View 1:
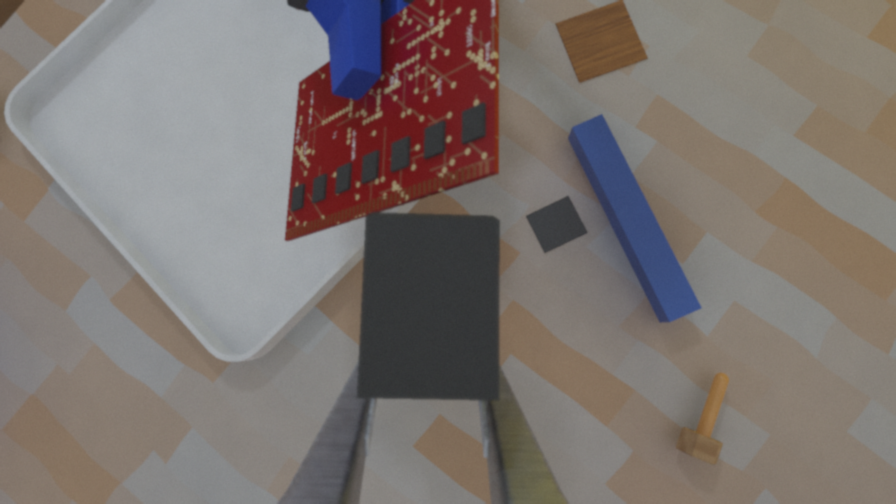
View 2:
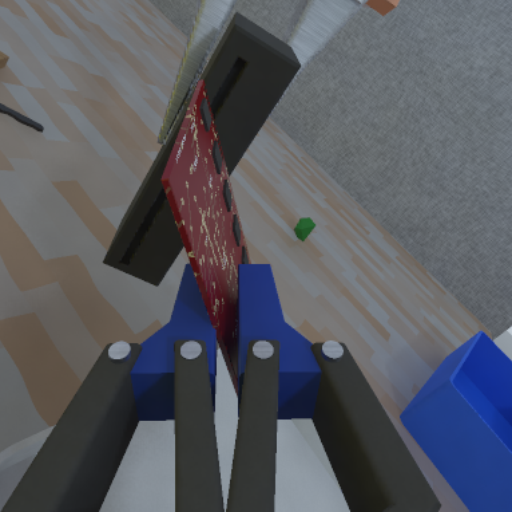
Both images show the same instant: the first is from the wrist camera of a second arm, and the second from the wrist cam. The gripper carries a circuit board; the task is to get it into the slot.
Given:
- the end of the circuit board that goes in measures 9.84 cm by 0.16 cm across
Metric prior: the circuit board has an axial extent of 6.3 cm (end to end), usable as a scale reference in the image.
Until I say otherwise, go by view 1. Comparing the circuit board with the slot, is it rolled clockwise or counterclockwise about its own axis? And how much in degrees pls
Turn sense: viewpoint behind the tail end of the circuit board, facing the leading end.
counterclockwise, 43°

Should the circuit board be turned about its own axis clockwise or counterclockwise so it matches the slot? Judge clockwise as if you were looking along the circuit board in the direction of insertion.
clockwise

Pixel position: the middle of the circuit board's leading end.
[369, 214]

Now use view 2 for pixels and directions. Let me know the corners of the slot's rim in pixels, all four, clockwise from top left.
[237, 59], [246, 64], [128, 265], [120, 261]

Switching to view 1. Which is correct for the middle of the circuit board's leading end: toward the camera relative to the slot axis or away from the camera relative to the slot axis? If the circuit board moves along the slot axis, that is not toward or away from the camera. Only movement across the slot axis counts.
toward

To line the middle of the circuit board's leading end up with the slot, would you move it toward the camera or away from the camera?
away

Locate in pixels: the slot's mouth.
[448, 261]

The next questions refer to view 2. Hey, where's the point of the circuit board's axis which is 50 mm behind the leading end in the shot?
[227, 311]

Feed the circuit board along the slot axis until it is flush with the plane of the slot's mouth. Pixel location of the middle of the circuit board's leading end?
[235, 192]

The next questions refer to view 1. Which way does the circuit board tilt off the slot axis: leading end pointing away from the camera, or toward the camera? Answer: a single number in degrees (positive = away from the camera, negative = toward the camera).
-3

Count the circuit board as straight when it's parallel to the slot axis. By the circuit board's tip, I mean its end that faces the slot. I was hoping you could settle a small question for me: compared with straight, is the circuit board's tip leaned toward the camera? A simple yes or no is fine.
Yes

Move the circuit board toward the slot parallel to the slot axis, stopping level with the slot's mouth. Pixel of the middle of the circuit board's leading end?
[367, 256]

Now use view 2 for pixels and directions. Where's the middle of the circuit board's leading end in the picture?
[235, 209]

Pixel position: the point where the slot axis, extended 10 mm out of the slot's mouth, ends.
[172, 187]

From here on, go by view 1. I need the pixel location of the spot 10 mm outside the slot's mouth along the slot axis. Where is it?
[448, 229]

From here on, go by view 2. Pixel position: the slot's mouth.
[176, 174]

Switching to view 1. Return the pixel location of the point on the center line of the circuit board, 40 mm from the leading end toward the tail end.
[376, 92]

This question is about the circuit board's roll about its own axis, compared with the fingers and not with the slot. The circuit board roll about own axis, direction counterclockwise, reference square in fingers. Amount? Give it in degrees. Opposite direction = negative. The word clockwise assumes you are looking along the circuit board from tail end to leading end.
13

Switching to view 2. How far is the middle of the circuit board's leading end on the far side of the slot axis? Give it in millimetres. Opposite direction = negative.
4

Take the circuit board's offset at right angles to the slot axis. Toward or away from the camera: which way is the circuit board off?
Away from the camera
